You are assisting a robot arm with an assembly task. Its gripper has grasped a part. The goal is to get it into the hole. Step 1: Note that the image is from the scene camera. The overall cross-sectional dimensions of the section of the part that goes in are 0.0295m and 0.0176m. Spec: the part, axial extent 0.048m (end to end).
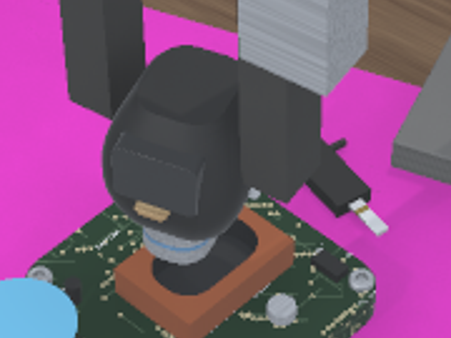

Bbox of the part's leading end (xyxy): [145, 183, 232, 263]

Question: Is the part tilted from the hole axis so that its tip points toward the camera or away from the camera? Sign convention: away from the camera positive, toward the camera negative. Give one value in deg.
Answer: -1
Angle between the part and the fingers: 3°

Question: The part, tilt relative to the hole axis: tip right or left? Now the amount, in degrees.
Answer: Left, 1°
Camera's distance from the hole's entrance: 61.3 cm
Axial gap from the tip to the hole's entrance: 12.2 mm
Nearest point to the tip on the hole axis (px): (204, 222)
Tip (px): (189, 222)

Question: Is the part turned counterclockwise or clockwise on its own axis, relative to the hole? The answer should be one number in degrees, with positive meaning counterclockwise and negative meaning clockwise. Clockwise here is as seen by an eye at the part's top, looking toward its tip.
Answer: +21

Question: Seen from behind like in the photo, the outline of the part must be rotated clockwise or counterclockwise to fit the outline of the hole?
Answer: clockwise
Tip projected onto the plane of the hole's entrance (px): (189, 254)

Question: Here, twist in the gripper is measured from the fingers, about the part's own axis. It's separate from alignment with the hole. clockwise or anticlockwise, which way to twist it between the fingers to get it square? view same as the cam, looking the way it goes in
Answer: clockwise

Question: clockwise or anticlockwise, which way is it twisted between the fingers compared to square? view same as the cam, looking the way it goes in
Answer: anticlockwise
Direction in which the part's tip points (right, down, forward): [-0.03, 0.71, 0.70]
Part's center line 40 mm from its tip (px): (191, 108)
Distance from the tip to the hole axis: 3.8 mm
